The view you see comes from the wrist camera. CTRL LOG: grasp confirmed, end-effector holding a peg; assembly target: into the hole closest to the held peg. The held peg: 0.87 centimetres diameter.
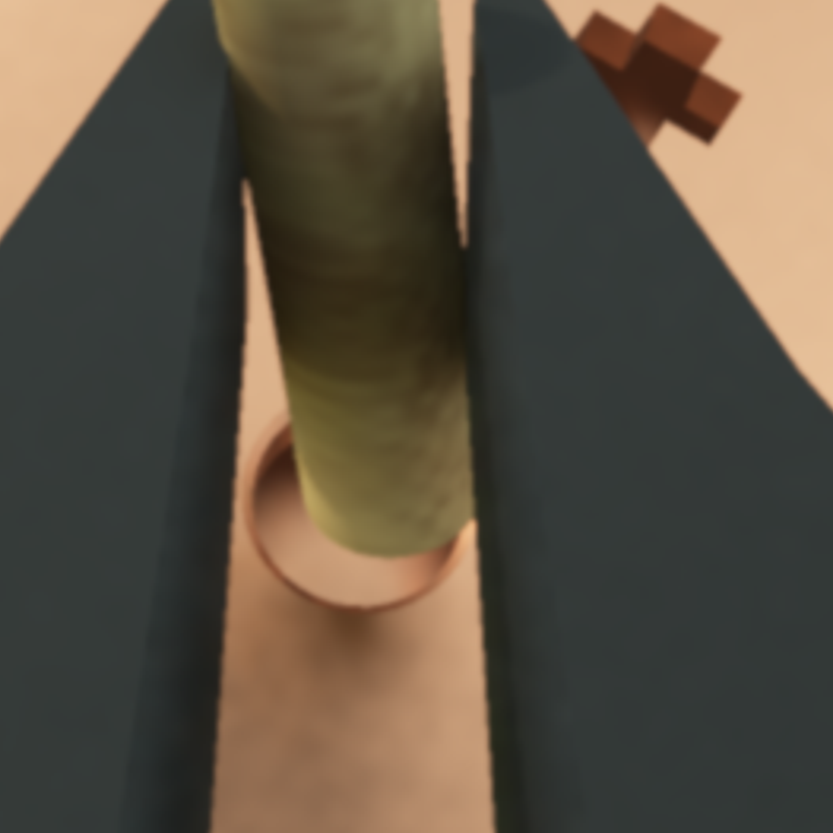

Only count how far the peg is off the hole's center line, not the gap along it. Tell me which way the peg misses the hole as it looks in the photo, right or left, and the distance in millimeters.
Right, 2 millimeters
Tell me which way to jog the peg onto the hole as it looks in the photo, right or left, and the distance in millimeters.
Left, 2 millimeters
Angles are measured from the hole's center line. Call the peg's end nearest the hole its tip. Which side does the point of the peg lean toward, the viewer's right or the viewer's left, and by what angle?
The viewer's right, 15°
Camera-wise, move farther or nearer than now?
Farther
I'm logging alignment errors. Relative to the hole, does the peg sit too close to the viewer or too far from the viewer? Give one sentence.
It sits too close to the viewer.
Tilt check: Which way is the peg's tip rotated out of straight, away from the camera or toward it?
The tip is rotated 16° toward the camera.
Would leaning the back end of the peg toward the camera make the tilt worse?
No
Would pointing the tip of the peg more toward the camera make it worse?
Yes
